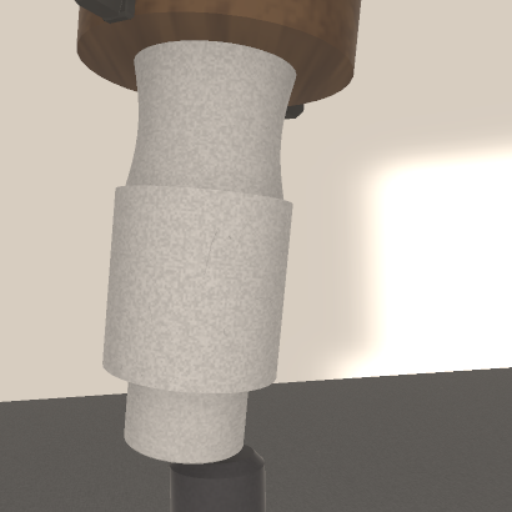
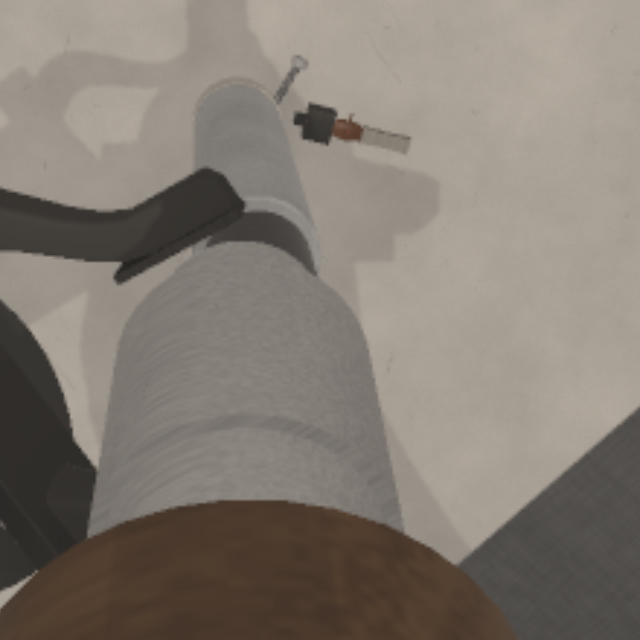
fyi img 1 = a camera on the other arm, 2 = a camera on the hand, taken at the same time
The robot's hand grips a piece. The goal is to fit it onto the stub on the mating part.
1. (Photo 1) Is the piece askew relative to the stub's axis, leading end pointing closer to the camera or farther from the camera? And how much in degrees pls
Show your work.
If it were straight, the piece would be seen about 75° from end-on
It's seen about 69° from end-on
Its back end leans 75 - 69 = 6° closer to the camera, so its leading end points farther from the camera
So: Farther, 6°
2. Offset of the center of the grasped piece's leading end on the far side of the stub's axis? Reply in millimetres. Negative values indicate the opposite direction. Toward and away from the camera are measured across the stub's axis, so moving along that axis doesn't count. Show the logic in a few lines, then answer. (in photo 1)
Photo 1: leading end at (184,438), stub at (216,451)
Photo 2: leading end at (241,314), stub at (268,339)
Let g be the gap along the axis, d the offset away from photo 1's camera, and s the offset to the right in photo 1
s ≈ -6.3 mm
In photo 1 it looks 2.6 mm out along the axis: 0.96 g + 0.28 d + 0.01 s = 2.6
In photo 2 it looks -3.2 mm across the axis (right is positive): 0.88 d + 0.47 s = -3.2
Solving: g = 2.9 mm, d = -0.3 mm
So: -0.3
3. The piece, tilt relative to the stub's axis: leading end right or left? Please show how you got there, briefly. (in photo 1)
Leading end at (184,438)
50 mm back along its center line: (206,178)
If it were straight, that would be at (178,182)
The difference has a component of 27.9 px right
At about 5.2 px/mm, that's 27.9 / 5.2 = 5.4 mm
Its back end leans asin(5.4 / 50) = 6° that way, so its leading end points left
So: Left
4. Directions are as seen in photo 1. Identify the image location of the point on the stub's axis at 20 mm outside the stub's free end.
(214,348)
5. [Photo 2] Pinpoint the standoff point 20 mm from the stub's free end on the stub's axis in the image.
(277,403)
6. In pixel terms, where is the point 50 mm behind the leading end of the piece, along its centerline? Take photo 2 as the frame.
(246,577)
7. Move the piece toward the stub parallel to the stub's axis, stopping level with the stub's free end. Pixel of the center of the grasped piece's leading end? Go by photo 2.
(241,306)
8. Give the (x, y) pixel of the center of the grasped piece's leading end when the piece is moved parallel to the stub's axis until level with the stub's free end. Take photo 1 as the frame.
(184,453)
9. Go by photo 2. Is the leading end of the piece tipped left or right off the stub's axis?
Right
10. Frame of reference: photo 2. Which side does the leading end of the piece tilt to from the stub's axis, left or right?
Right
